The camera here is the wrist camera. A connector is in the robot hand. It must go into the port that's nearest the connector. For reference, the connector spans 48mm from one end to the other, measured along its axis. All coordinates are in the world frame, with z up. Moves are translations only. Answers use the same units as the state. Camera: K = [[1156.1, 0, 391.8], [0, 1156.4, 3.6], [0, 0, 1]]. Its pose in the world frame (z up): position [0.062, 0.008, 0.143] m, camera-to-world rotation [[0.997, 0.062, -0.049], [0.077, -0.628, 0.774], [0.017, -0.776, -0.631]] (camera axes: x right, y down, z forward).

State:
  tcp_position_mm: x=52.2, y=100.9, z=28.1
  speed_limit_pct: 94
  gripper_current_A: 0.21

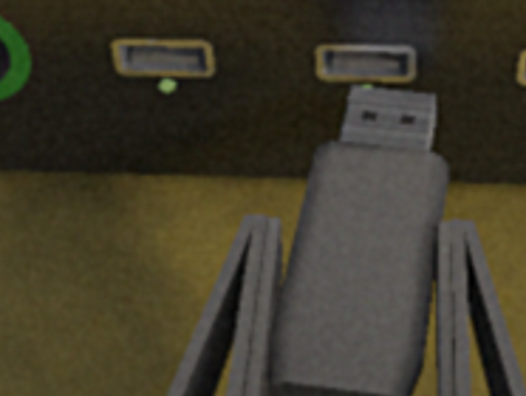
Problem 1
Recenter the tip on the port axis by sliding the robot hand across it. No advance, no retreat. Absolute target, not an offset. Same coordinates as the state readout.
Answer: x=48.0, y=100.7, z=31.4
